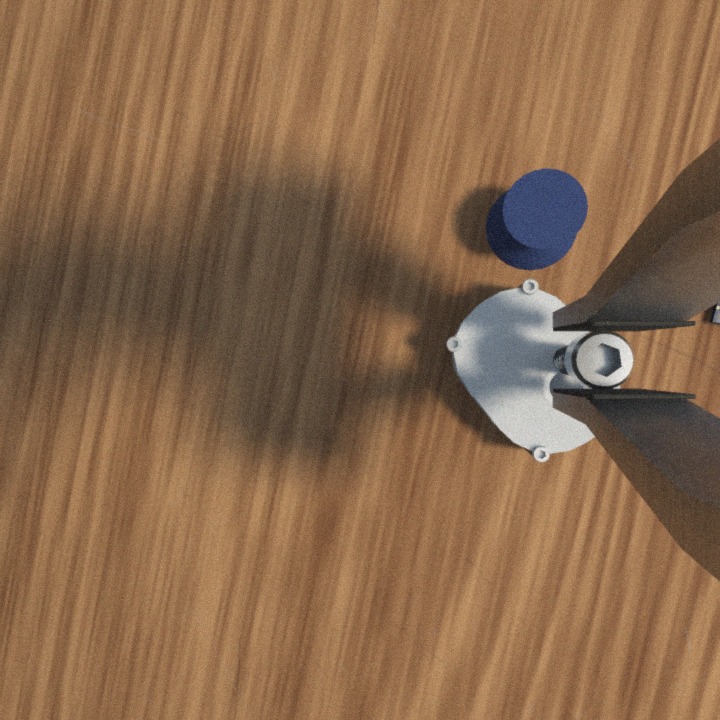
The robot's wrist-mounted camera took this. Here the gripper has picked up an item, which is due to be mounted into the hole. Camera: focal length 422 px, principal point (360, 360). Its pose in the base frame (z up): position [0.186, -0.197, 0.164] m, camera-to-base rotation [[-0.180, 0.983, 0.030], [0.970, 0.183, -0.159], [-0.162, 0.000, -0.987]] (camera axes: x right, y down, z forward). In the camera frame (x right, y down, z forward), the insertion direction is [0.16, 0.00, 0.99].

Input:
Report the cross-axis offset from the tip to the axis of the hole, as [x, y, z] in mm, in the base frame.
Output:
[8.8, 1.3, 0.0]

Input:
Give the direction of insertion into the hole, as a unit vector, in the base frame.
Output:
[0.00, 0.00, -1.00]

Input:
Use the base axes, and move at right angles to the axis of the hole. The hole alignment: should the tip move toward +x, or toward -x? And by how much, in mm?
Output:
8.8 mm +x

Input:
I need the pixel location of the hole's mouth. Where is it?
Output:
(567, 387)

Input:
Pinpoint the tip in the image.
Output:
(568, 360)

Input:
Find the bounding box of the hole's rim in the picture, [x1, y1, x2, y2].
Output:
[549, 371, 584, 403]

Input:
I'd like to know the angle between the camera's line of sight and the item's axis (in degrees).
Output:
17

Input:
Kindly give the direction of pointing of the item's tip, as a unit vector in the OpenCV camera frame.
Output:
[0.16, 0.00, 0.99]

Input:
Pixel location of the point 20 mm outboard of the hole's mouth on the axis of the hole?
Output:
(590, 391)

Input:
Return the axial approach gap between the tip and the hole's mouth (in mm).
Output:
0.2

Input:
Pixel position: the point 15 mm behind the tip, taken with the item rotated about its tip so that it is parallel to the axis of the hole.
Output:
(585, 360)

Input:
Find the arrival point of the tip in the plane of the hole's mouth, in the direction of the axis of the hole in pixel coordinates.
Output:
(568, 360)

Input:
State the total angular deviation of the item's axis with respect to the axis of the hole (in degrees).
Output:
0
